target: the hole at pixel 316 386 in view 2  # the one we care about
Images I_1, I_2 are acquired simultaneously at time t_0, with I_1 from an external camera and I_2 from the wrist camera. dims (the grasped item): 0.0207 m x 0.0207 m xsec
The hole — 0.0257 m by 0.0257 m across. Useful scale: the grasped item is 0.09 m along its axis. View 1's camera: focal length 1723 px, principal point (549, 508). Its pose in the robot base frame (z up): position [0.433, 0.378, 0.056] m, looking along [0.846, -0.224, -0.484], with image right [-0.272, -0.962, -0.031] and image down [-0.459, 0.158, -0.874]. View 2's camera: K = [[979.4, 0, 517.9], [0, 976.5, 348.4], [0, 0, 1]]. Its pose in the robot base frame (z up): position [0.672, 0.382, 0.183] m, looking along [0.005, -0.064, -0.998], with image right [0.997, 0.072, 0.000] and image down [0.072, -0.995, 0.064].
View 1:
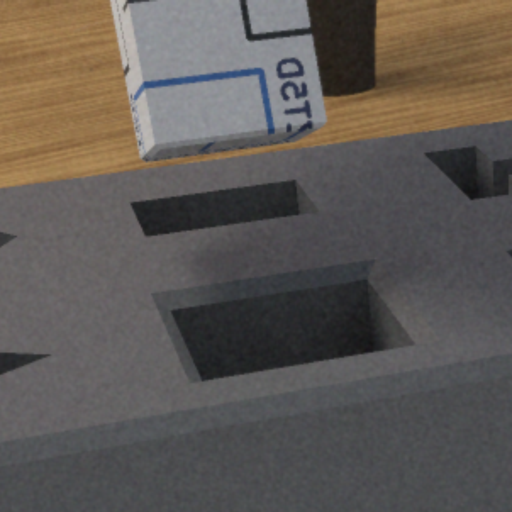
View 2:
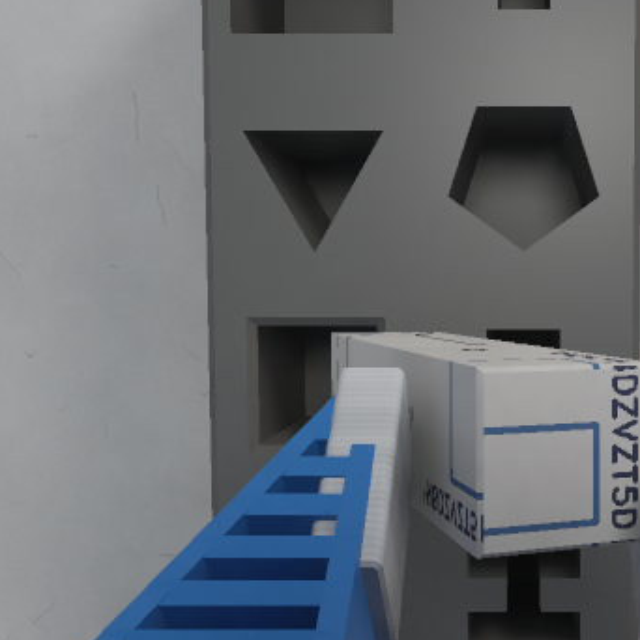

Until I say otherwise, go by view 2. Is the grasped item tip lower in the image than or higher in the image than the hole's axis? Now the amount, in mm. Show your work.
Tip at (384, 385), hole at (316, 386)
Gap along the axis ≈ 17.0 mm
Pushed straight in, it lands at (395, 377)
Its miss has a component of 9.3 px up in the image
Scale that way ≈ 4.66 px/mm
Offset = 9.3 / 4.66 = 2.0 mm
=> Higher, 2.0 mm
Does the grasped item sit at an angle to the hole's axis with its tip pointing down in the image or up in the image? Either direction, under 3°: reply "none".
none
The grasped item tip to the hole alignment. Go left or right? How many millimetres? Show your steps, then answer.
Tip at (384, 385), hole at (316, 386)
Gap along the axis ≈ 17.0 mm
Pushed straight in, it lands at (395, 377)
Its miss has a component of 78.8 px right
Scale that way ≈ 4.69 px/mm
Offset = 78.8 / 4.69 = 16.8 mm
=> Left, 16.8 mm
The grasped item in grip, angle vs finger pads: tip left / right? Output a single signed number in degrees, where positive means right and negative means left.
-21
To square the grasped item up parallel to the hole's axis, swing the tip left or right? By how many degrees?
Right, 21°
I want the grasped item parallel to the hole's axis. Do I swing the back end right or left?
Left
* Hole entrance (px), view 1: (290, 316)
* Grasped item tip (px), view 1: (231, 145)
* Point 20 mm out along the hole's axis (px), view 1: (272, 156)
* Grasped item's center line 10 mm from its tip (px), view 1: (216, 64)
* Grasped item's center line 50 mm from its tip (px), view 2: (460, 415)
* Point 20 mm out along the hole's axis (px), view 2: (295, 396)
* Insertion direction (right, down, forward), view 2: [0.00, -0.06, 1.00]
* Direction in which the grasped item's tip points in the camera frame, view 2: [-0.35, -0.06, 0.93]
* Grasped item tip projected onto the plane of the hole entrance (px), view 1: (247, 272)
